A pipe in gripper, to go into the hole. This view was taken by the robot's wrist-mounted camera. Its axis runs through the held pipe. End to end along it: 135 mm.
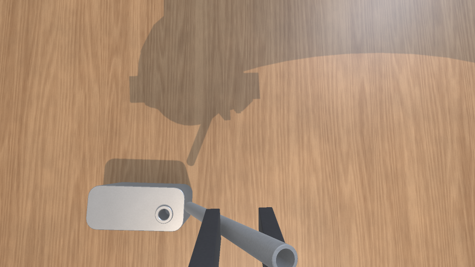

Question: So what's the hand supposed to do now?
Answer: Swing the pipe's back end 19° to the left, pivoting on its tip. Shift the pipe 0.023 m to the left and 0.008 m toward the bottom of the picture. Then push it straight in.
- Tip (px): (189, 207)
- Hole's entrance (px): (163, 214)
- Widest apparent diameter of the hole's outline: 11 px
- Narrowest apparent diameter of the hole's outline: 10 px
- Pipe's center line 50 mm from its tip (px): (206, 216)
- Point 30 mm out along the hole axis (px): (153, 222)
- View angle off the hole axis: 16°
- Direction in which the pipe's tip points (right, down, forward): [-0.35, 0.14, 0.93]
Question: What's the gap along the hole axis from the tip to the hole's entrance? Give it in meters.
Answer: Unclear at this size: about 0.006 to 0.031 m. A closer look would help.
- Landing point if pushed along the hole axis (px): (193, 203)
